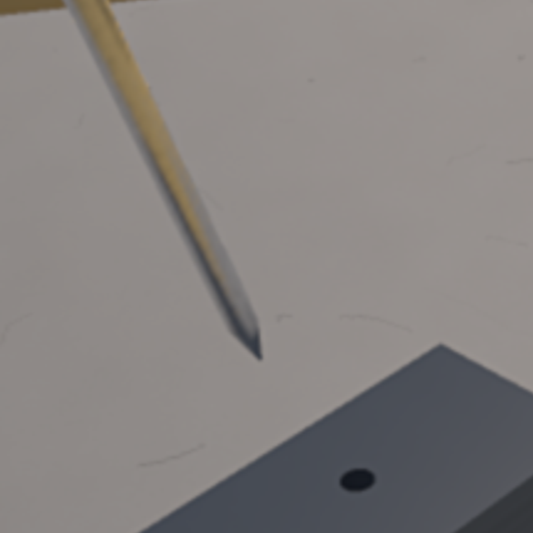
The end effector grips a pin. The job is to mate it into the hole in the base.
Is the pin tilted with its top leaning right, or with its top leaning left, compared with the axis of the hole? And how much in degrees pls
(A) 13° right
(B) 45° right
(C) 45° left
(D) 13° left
D

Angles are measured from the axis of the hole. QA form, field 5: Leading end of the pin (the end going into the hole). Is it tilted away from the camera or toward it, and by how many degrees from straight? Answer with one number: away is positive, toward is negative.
4°

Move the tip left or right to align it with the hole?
Right

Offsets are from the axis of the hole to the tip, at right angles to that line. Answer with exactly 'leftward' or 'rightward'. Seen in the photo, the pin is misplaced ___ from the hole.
leftward

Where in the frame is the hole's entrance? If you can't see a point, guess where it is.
x=357, y=480

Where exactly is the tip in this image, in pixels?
x=260, y=359

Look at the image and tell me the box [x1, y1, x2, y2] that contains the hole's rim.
[339, 468, 376, 492]

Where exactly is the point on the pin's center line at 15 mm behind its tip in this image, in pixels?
x=180, y=195

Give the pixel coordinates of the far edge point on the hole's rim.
x=355, y=468

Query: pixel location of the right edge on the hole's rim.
x=376, y=477

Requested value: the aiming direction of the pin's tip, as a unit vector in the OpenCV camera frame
[0.21, 0.72, 0.66]

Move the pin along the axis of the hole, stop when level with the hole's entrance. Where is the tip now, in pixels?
x=280, y=484

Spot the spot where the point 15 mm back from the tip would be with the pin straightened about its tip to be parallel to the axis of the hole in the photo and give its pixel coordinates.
x=231, y=176
